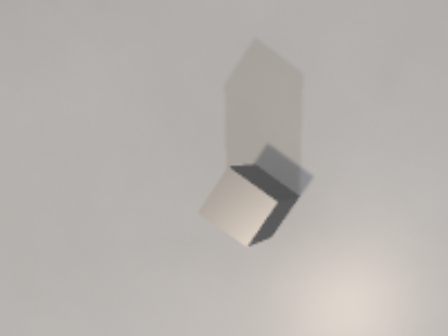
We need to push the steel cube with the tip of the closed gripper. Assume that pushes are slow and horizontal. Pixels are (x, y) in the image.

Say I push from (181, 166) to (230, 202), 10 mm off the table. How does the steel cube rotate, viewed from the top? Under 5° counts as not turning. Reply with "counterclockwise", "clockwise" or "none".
counterclockwise
